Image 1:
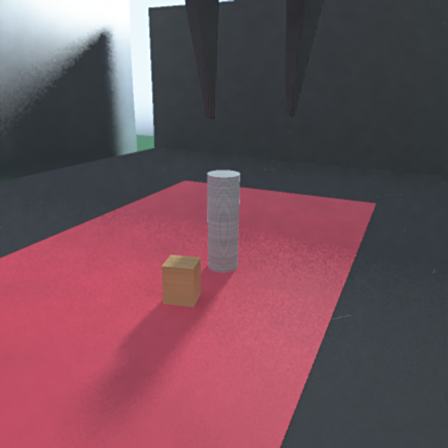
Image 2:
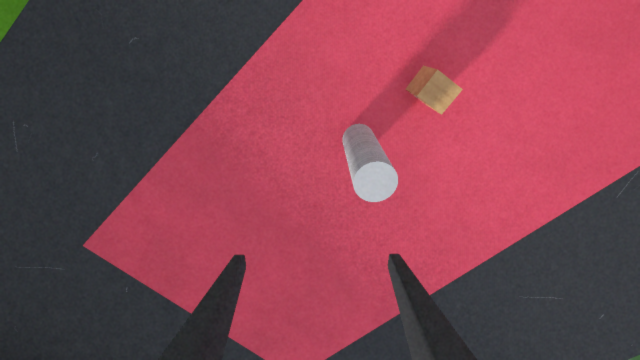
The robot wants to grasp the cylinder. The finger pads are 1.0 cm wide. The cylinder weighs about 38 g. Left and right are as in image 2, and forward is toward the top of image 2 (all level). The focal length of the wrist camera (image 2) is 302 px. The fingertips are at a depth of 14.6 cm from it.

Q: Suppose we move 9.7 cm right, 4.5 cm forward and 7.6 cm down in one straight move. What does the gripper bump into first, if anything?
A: The cylinder
